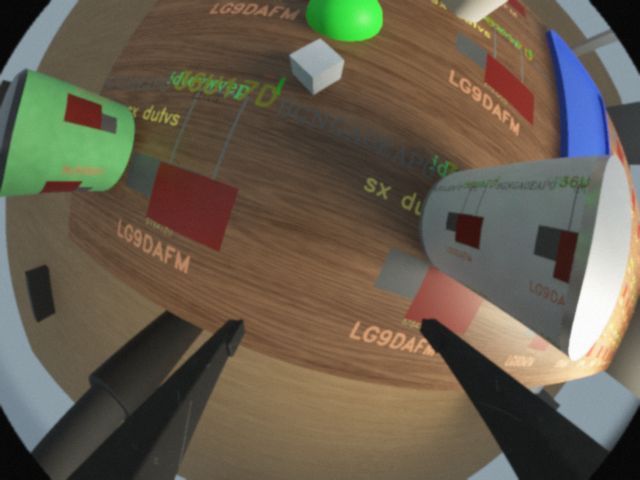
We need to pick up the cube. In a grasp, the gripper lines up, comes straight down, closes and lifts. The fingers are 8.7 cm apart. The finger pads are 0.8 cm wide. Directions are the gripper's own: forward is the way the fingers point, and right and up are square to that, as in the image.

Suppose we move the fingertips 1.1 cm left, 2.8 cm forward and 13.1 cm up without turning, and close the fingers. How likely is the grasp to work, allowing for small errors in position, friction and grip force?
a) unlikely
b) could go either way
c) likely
a
